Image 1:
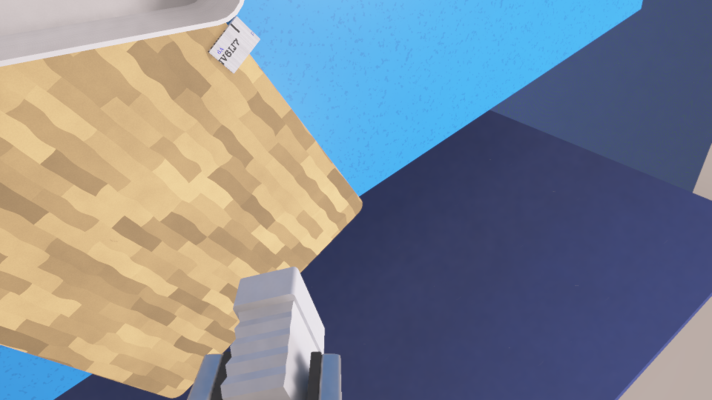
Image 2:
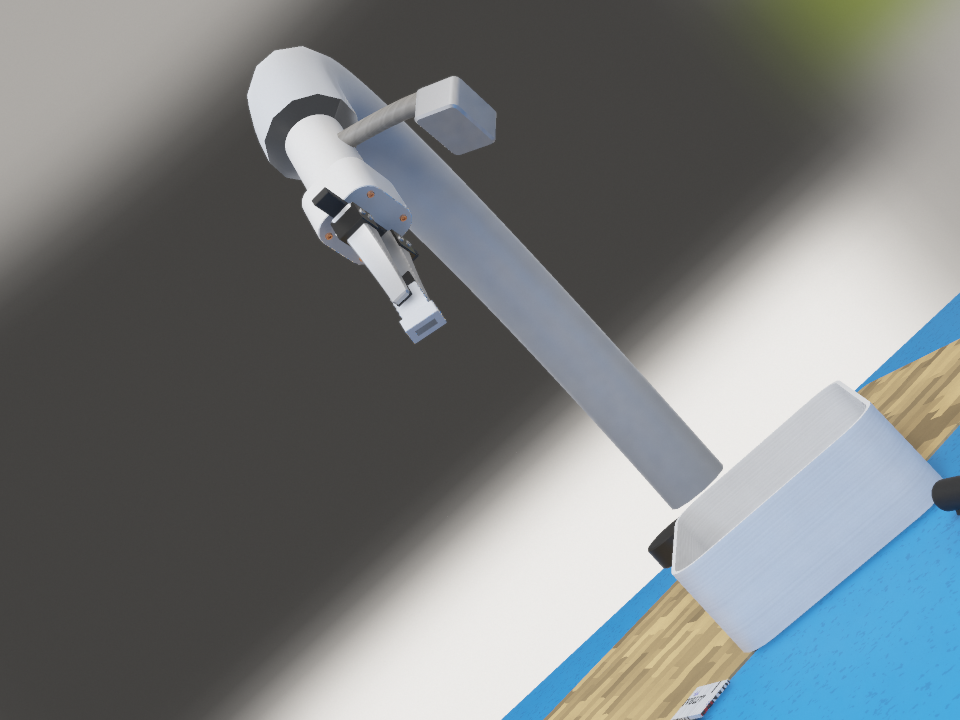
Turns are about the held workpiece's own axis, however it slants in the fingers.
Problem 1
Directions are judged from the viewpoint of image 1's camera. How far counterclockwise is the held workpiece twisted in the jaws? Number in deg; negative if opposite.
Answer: +15.0
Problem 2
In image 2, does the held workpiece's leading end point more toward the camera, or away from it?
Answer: toward
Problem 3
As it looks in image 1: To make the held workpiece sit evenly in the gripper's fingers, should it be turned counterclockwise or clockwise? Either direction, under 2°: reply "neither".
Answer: clockwise
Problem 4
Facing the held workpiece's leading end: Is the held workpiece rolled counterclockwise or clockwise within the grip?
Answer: clockwise
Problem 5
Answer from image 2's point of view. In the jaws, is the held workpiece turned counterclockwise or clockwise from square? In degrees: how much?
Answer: clockwise, 15.0°
